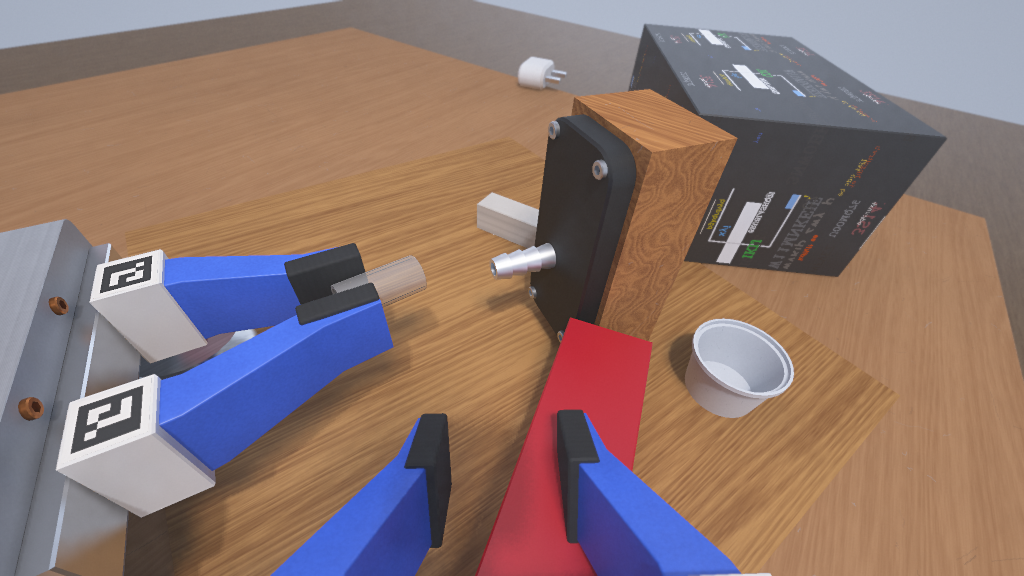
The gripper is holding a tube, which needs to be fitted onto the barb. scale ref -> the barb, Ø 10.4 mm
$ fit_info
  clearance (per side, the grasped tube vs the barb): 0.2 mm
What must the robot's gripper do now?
Swing the tube's rear end 9.0° up in the image and 9.9° away from the camera, pivoting on its leading end. Shift the tube 5 mm down in the image and 6 mm away from the camera. Then slide it straight on.
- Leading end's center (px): [418, 272]
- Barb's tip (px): [493, 269]
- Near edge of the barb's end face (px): [496, 268]
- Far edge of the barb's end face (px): [490, 269]
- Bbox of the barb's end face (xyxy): [489, 258, 497, 279]
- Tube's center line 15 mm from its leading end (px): [377, 288]
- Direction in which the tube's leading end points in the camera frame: [0.79, -0.38, 0.48]
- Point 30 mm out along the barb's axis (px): [416, 287]
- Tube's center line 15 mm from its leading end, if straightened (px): [374, 282]
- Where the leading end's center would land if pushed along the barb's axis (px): [495, 254]
